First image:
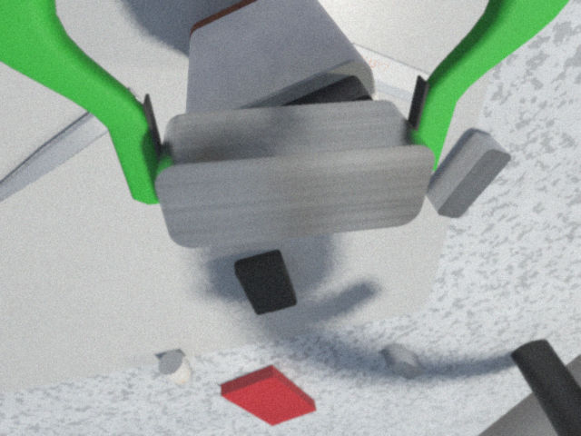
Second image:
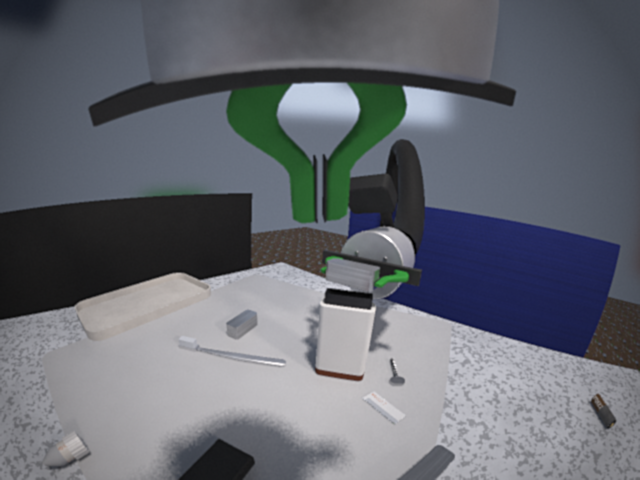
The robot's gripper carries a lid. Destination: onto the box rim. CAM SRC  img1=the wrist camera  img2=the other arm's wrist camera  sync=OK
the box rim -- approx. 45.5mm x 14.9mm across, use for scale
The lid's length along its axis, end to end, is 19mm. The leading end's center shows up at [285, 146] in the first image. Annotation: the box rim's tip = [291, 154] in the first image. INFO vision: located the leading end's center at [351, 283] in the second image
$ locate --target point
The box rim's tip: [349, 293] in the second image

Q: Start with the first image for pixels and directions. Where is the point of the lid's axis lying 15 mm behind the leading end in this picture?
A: [296, 186]
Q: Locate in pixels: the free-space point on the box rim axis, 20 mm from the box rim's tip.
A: [306, 206]
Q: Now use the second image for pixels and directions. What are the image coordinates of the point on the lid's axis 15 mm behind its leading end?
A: [352, 268]
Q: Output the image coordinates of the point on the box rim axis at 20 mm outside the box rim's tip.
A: [351, 273]
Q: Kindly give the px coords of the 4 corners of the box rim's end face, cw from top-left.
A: [327, 287], [373, 293], [372, 299], [324, 293]
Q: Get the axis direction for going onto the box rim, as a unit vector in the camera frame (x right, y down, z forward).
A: [-0.06, 0.98, 0.21]
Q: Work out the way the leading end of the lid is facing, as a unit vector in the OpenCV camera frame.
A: [-0.06, 0.98, 0.18]
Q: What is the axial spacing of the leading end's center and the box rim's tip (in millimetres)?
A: 7.5 mm
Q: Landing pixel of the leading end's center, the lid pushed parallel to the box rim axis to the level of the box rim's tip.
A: [350, 290]
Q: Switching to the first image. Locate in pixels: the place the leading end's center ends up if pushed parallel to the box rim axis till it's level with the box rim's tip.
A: [281, 129]
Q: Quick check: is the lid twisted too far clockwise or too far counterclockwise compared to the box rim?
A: clockwise
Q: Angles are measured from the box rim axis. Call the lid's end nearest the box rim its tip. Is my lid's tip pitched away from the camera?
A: Yes.
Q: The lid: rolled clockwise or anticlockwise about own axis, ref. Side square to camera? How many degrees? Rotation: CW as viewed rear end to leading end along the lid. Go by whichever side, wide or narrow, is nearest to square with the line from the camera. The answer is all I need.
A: Clockwise, 12°
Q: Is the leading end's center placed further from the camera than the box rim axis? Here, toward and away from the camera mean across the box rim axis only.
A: No
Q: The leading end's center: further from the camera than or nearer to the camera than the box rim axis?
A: Nearer
